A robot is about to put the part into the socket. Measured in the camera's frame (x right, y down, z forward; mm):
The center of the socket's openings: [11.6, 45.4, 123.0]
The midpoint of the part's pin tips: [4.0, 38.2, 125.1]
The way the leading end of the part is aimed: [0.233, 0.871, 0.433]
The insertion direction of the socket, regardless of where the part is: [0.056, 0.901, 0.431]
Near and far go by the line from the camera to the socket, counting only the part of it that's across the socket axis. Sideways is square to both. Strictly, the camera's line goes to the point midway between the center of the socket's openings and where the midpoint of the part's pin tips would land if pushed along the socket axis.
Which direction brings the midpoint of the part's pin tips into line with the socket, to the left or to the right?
Right
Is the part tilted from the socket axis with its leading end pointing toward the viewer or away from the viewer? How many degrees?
1.2 degrees away
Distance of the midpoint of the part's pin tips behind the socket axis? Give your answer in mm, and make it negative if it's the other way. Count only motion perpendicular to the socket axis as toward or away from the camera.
+4.8
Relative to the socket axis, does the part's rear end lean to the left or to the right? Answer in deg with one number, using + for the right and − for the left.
-10.2
